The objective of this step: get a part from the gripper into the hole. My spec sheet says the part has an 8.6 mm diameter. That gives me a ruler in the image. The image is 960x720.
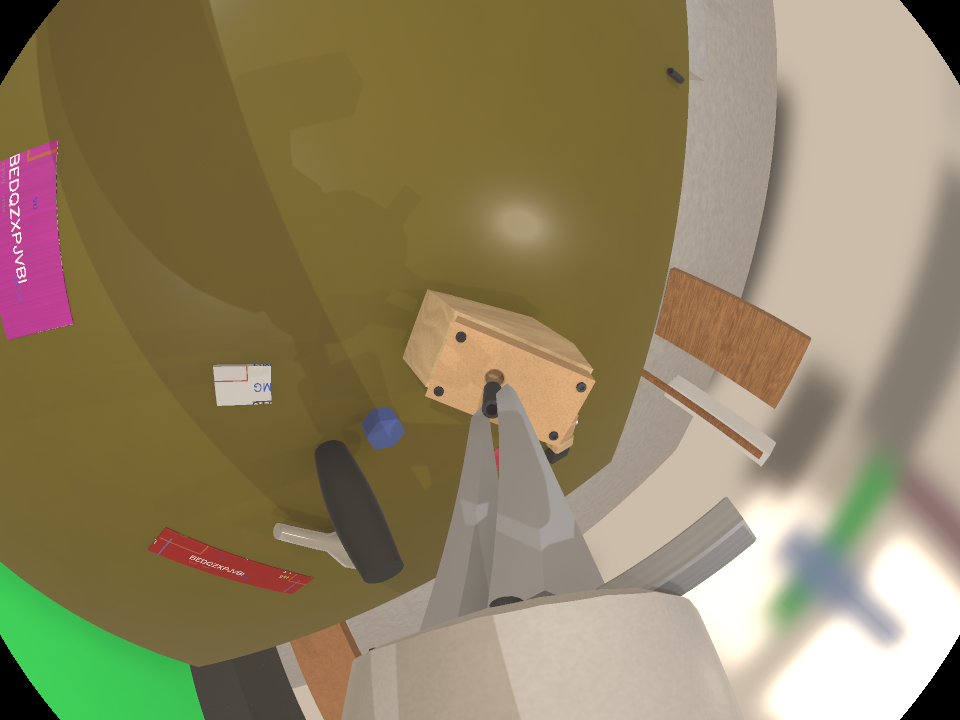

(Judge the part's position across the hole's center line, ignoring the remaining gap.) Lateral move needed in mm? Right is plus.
0.8 mm
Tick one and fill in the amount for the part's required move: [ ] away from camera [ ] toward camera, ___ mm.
Toward camera, 4.3 mm
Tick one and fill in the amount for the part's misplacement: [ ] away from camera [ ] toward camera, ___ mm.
Away from camera, 4.3 mm
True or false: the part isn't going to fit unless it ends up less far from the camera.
True
